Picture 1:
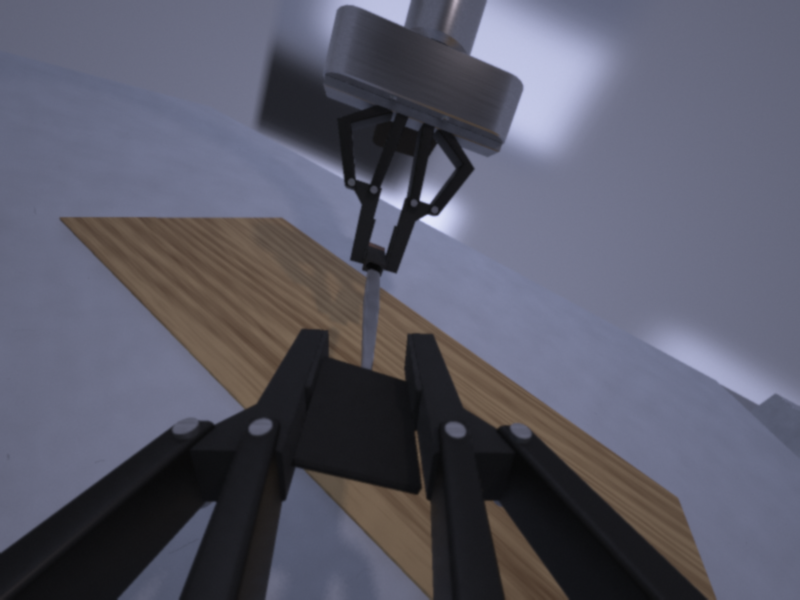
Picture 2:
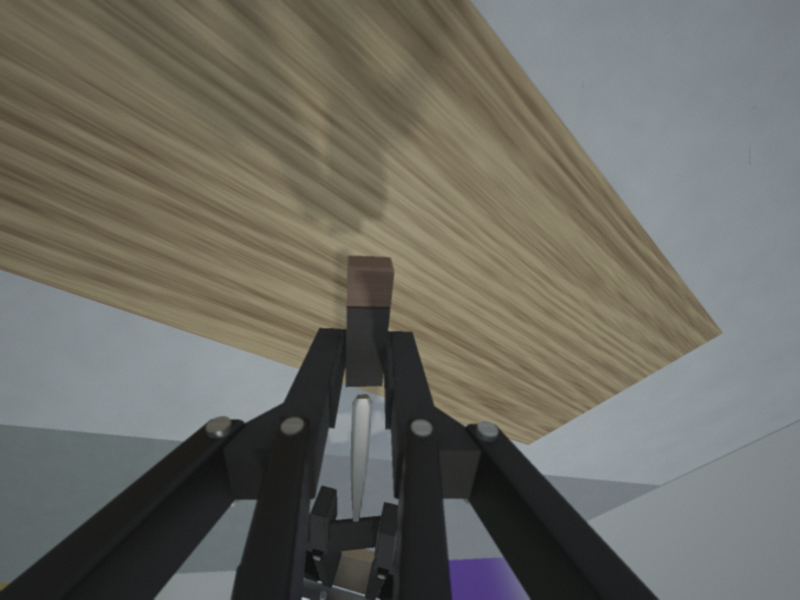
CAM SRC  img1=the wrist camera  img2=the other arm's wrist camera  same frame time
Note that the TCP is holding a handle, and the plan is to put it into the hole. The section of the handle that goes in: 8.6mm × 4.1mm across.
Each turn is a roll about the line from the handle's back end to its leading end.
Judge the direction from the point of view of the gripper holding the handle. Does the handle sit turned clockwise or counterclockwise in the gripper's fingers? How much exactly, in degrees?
Clockwise, 18 degrees
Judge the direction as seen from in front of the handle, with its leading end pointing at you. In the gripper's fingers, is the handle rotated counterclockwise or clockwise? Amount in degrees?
Counterclockwise, 18 degrees
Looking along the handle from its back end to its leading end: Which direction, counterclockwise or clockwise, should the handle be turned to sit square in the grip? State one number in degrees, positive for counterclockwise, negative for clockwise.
18
